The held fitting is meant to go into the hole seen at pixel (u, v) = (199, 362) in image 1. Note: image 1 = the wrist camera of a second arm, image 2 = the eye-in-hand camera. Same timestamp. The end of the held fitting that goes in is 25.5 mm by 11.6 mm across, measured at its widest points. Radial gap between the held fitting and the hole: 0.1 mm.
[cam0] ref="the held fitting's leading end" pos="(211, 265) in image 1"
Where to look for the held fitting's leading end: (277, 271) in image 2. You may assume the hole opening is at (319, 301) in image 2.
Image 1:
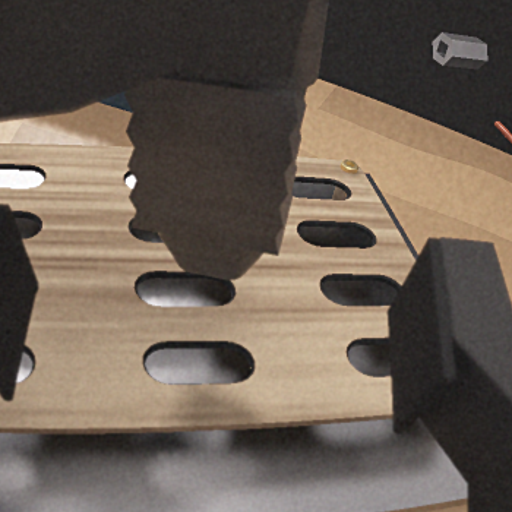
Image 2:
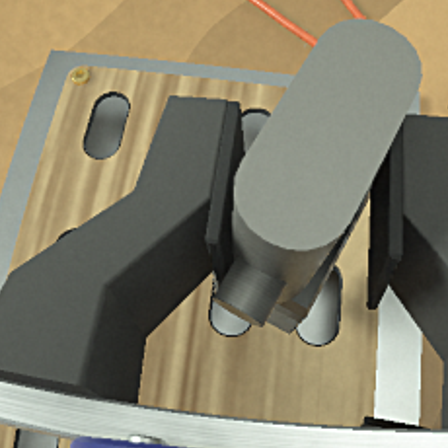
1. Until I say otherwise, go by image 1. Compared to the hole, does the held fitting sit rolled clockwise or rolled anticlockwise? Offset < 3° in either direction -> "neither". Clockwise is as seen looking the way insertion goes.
Clockwise
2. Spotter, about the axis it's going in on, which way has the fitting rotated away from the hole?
Clockwise
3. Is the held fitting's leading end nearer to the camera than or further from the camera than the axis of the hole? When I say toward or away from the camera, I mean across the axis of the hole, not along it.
Further
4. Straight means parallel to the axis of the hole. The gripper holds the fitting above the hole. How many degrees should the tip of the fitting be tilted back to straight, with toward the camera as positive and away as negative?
+4°
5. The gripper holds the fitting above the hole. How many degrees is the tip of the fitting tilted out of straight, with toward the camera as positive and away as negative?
-4°
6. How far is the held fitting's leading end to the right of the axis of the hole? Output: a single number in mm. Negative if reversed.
-2
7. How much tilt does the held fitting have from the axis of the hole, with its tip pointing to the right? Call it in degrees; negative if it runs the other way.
6
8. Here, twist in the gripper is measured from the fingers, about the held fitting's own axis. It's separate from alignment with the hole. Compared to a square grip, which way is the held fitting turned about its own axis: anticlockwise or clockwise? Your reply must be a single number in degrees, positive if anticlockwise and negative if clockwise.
-23
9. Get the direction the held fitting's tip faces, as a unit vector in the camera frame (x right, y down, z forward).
[-0.03, 0.72, 0.69]
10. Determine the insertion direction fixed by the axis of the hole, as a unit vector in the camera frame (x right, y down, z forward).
[-0.15, 0.74, 0.65]
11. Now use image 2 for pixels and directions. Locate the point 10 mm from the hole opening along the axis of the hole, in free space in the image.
(323, 292)
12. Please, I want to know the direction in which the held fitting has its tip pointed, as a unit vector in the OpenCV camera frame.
[-0.10, 0.37, 0.92]
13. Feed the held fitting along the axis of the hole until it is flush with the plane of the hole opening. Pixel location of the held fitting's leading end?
(273, 290)
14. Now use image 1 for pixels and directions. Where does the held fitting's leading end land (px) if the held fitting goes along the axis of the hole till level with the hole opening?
(199, 320)
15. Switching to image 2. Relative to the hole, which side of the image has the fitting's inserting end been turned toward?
Left
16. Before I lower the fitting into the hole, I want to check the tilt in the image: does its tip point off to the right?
No
